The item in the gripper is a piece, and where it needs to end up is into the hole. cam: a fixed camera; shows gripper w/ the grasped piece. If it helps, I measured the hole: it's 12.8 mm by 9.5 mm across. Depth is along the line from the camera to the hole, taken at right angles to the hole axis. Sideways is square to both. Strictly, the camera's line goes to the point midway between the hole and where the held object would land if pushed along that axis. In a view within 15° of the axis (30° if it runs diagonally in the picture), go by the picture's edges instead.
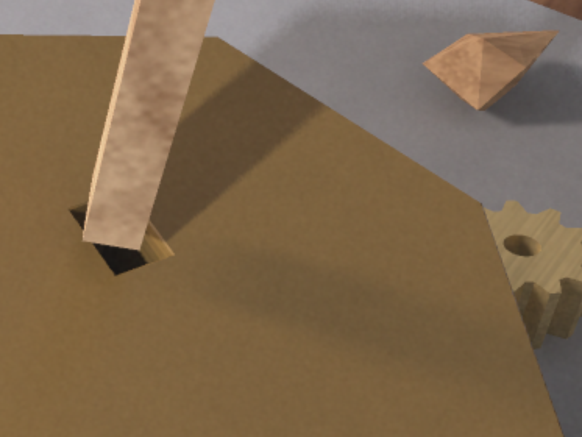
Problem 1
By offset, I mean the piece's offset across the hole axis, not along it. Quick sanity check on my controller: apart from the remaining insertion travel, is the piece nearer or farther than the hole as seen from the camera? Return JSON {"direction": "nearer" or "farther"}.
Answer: {"direction": "nearer"}
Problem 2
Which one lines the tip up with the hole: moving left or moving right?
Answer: right
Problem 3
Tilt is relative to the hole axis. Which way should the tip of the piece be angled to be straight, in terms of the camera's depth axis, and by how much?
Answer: Toward the camera, 4.9°
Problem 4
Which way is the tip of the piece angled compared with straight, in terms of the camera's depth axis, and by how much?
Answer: Away from the camera, 4.9°
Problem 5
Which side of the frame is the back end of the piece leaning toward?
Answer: Left
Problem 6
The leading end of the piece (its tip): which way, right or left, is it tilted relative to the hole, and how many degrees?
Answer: Right, 3.1°
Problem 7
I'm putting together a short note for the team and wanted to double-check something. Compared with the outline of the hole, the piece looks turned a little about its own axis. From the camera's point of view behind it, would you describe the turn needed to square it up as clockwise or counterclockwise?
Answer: Counterclockwise
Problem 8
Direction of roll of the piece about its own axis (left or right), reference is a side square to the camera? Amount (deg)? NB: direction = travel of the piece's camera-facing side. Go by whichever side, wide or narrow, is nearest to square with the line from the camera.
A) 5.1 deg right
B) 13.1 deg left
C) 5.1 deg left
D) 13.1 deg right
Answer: A
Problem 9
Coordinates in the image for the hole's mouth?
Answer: [120, 231]
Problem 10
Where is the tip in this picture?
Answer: [115, 214]
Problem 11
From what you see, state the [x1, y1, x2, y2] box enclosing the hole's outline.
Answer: [69, 189, 172, 274]
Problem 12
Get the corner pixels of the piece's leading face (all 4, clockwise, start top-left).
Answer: [94, 181], [144, 189], [136, 249], [85, 240]
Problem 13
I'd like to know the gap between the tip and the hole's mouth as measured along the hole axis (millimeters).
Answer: 4.5 mm
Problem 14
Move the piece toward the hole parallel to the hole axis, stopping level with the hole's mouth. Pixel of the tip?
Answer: [107, 235]
